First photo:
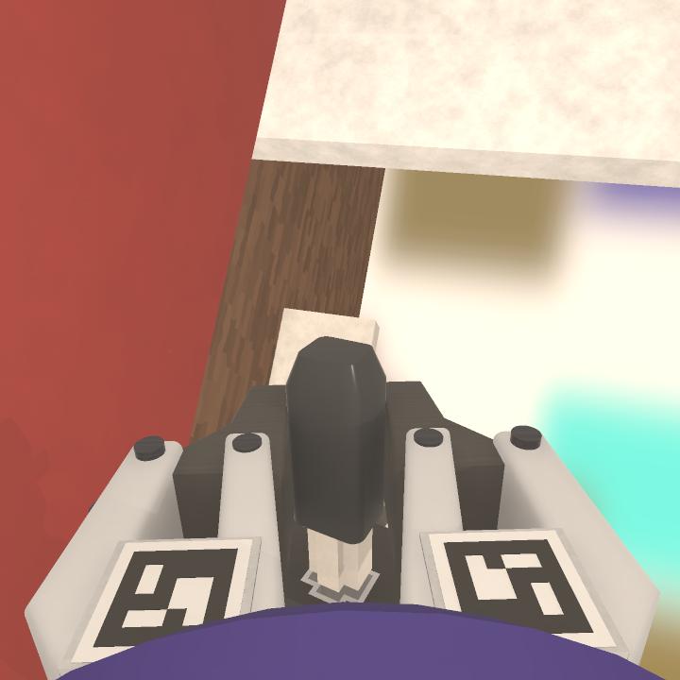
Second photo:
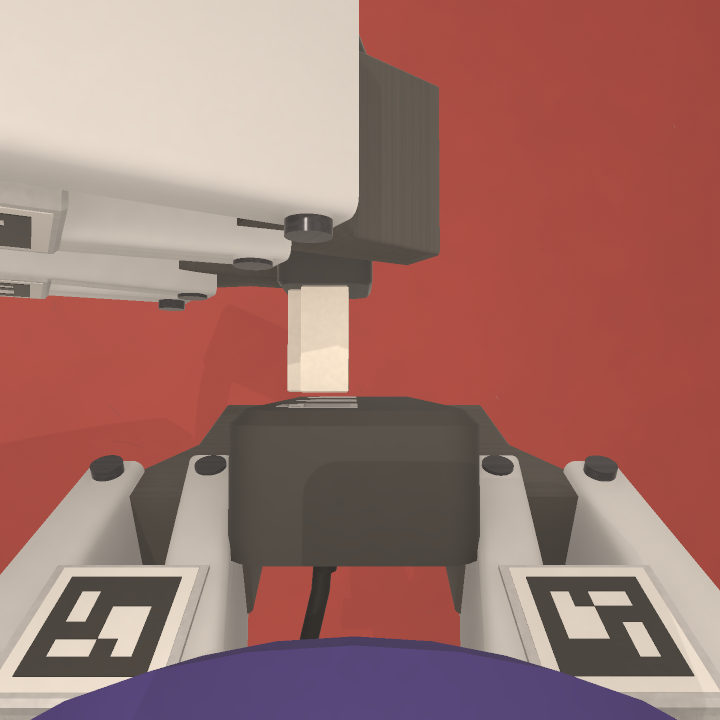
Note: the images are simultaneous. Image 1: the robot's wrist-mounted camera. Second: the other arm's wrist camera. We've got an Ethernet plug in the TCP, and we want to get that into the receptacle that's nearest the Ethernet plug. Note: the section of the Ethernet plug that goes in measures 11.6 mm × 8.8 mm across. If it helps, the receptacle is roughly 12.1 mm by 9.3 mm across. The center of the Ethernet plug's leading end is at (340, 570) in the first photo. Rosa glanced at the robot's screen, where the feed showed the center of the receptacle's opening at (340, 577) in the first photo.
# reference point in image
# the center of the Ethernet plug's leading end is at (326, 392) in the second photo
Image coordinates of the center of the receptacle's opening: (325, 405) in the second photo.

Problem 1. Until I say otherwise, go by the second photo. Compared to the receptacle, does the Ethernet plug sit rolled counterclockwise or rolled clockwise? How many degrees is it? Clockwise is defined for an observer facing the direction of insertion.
0°
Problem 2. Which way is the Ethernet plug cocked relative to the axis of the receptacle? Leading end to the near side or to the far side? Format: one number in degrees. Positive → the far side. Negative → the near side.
0
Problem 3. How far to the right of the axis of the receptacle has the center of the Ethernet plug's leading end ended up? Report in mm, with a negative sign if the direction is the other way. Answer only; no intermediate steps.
0.1
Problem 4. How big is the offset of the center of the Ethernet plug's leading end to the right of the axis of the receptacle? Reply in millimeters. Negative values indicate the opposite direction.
0.1
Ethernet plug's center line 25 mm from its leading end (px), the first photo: (338, 474)
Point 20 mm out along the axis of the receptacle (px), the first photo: (338, 503)
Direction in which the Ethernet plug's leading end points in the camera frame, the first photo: [0.02, 0.92, 0.40]
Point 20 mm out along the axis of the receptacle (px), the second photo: (326, 272)
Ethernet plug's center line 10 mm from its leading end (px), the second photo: (326, 325)
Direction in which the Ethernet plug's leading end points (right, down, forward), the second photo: [0.00, 1.00, -0.04]
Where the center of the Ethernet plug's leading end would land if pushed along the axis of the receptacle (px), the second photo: (326, 405)
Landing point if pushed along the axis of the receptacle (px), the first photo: (341, 577)
